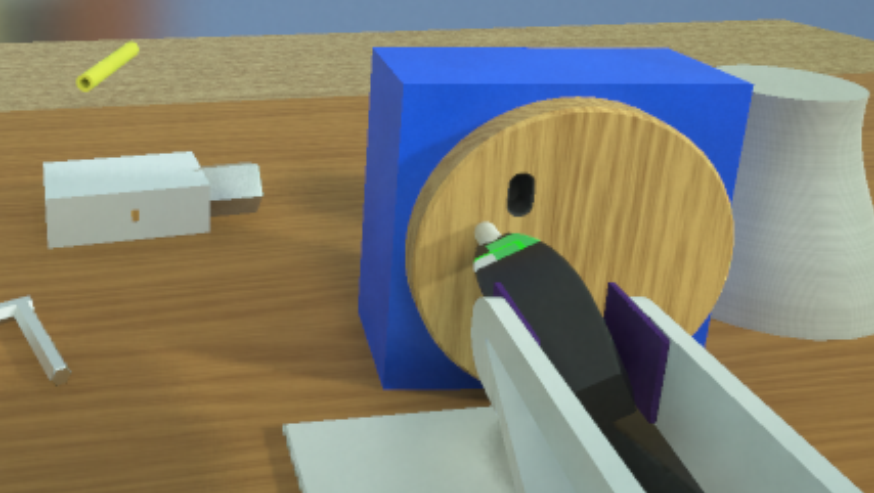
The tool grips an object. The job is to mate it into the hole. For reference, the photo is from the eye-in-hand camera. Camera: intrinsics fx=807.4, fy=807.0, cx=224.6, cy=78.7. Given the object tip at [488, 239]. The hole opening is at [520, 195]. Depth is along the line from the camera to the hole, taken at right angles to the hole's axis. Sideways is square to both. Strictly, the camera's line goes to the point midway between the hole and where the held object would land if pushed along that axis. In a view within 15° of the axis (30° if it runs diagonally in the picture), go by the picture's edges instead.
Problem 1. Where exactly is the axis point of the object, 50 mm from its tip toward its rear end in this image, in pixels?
[594, 387]
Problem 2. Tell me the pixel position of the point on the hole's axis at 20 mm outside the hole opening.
[559, 237]
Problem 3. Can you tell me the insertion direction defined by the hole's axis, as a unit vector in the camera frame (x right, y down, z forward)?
[-0.02, -0.27, 0.96]
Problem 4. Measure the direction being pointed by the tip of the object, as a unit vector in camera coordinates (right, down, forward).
[-0.03, -0.28, 0.96]
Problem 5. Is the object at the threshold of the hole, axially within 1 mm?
yes
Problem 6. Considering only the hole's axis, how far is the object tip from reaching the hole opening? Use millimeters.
0 mm
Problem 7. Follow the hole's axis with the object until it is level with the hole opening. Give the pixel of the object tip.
[487, 238]
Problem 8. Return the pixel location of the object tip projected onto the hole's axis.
[521, 195]
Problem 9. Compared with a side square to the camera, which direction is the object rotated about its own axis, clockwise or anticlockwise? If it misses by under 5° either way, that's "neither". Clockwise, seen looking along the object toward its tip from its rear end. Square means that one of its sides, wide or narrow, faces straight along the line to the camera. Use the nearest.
clockwise
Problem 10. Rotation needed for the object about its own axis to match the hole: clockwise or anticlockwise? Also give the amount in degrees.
clockwise, 28°
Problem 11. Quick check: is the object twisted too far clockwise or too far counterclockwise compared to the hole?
counterclockwise
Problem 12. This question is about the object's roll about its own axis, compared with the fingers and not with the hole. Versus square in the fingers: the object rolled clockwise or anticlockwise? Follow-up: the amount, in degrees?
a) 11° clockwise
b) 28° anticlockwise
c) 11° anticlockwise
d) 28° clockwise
b
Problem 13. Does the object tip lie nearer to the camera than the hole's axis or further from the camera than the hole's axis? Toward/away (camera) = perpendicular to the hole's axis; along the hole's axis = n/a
further
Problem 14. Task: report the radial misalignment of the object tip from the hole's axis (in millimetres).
12 mm
